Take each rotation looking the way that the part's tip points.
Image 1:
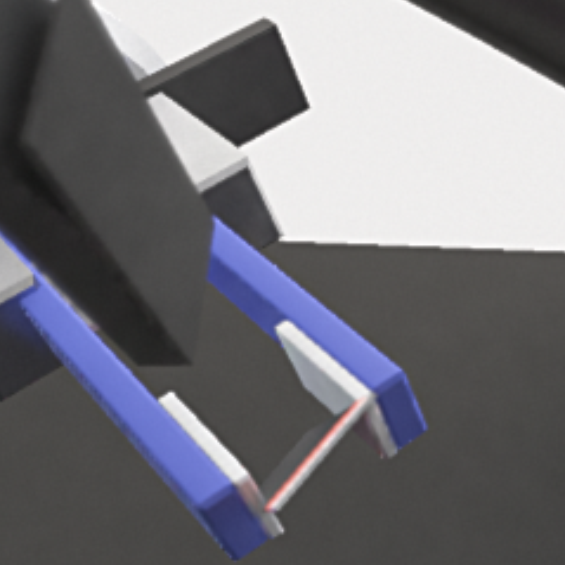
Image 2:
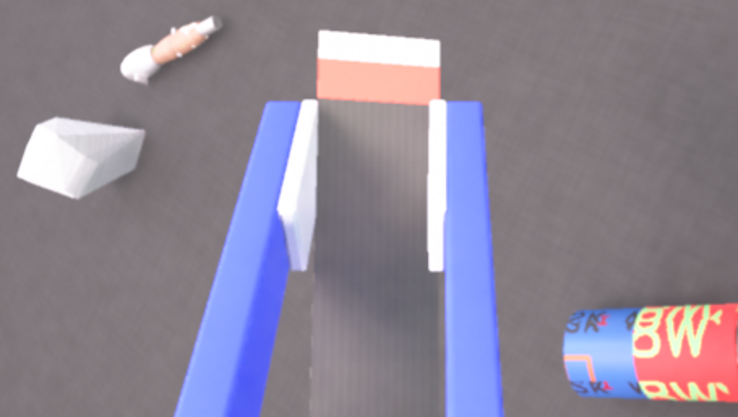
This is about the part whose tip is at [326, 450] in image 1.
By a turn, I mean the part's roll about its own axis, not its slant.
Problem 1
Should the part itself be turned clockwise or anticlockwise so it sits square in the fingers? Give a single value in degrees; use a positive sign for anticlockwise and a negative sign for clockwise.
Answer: 15.1
